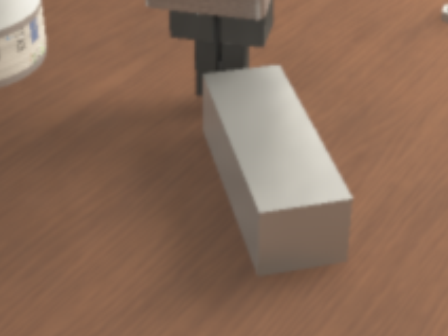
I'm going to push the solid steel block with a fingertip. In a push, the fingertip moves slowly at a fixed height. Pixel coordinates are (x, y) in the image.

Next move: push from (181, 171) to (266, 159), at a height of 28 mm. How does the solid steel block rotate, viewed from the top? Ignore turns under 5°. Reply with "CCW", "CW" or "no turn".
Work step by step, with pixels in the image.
In the image, it goes mostly right.
The center of mass is at (269, 161). Projected to the push's height, it's at (270, 143).
The push's line passes below the center of mass.
Pushing right, below the center of mass, turns it counterclockwise.
Answer: CCW
